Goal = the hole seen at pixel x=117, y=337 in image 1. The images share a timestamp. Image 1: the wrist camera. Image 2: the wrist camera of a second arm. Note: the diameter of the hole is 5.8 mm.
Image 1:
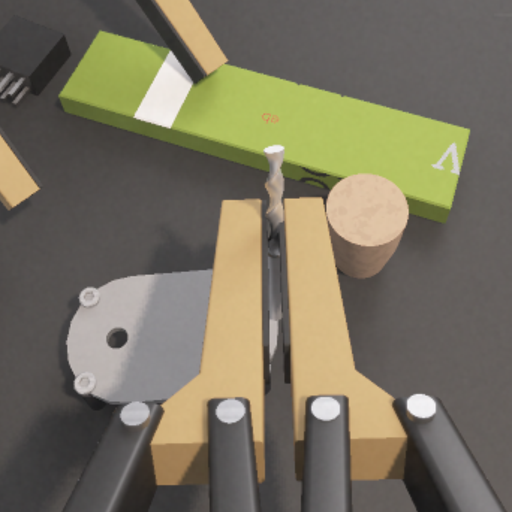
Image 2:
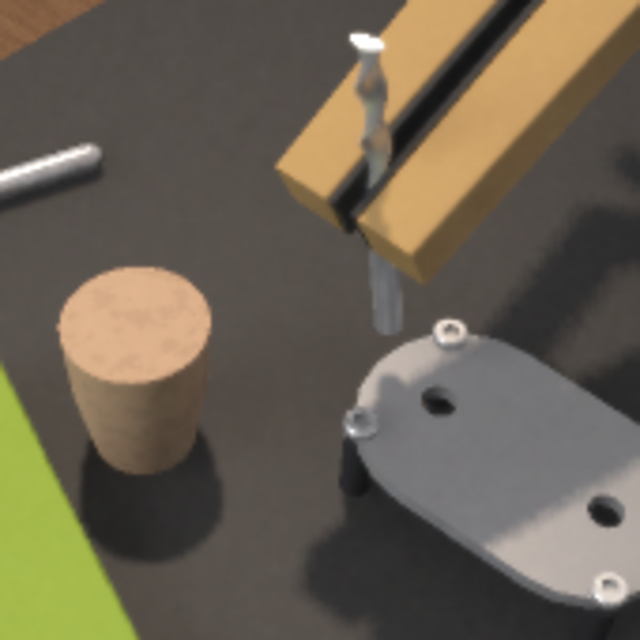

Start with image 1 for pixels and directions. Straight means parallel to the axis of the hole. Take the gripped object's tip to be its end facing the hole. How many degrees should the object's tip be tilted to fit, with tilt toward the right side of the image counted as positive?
3.4°

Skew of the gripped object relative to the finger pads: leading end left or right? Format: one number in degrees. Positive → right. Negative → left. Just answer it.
-0.5

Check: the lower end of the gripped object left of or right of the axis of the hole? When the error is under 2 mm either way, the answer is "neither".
right

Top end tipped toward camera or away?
away

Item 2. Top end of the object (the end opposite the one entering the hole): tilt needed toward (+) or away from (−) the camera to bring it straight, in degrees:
9.9°
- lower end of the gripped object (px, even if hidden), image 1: [275, 314]
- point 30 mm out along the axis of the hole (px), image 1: [94, 293]
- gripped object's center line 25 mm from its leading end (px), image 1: [275, 256]
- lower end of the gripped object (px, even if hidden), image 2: [388, 325]
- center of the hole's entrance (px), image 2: [606, 511]
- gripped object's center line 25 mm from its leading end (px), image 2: [381, 227]
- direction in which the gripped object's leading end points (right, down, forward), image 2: [0.07, 0.34, 0.94]
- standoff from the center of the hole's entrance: 8.7 mm
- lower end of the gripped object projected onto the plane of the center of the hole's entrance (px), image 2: [384, 361]
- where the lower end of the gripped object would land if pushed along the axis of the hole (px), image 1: [275, 326]
